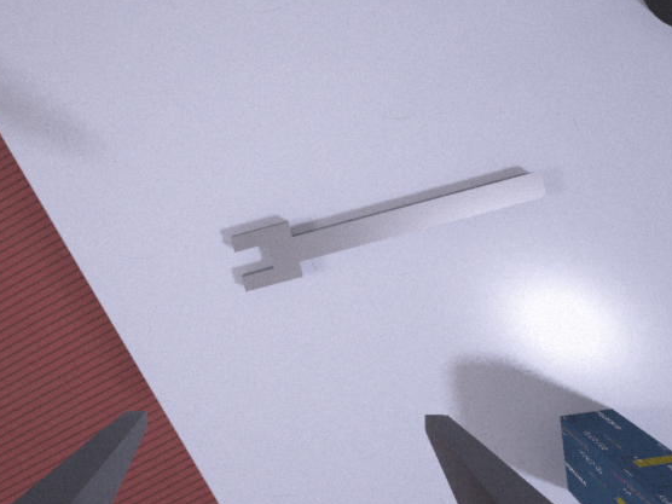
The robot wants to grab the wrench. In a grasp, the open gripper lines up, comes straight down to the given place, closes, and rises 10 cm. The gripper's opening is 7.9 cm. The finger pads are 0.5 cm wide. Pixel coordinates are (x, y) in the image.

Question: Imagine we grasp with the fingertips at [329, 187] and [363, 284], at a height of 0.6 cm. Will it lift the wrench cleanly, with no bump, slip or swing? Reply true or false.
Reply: true
